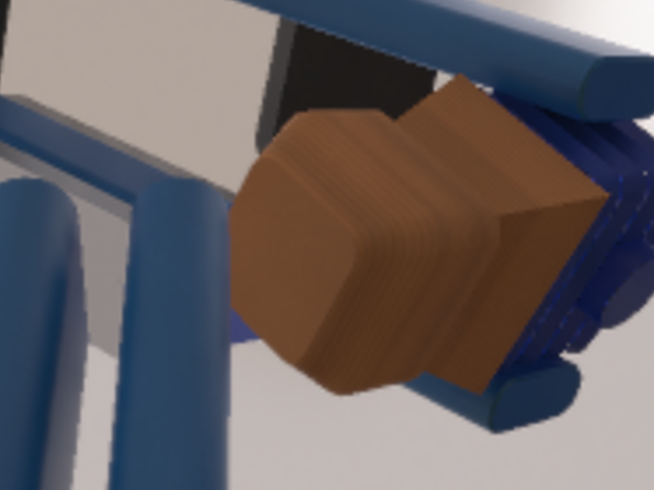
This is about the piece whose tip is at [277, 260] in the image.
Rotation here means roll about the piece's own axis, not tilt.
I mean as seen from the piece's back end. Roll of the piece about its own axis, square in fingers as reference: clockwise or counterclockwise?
Counterclockwise

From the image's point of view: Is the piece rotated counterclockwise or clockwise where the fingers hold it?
Clockwise

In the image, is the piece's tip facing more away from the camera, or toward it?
Toward
